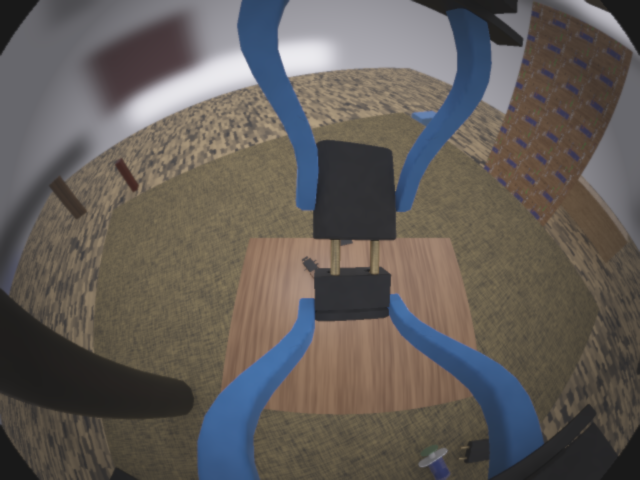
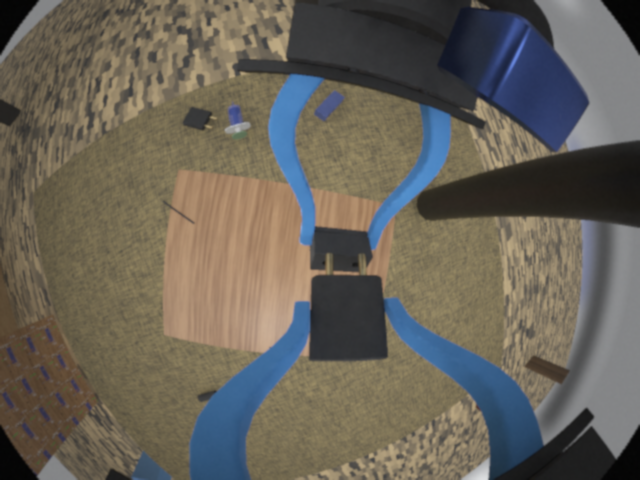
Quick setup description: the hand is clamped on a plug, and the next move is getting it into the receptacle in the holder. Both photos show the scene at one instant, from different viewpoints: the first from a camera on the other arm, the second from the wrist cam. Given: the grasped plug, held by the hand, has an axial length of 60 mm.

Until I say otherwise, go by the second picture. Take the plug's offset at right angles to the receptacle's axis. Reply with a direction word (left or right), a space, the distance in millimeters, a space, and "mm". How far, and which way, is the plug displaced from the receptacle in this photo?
right 3.3 mm
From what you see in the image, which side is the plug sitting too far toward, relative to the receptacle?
The right
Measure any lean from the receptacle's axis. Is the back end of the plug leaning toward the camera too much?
No
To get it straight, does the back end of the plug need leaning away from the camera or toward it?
Toward the camera
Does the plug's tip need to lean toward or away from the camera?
It needs to lean away from the camera.
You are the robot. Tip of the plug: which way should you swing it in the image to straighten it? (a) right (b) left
b
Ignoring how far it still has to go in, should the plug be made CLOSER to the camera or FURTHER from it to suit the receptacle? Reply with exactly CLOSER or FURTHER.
FURTHER
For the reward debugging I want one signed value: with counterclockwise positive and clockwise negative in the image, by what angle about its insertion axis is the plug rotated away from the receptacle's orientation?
10°
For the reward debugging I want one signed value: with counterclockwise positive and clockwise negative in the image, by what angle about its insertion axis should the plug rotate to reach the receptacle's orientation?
-10°
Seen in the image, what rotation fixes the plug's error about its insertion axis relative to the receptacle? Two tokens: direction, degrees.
clockwise 10
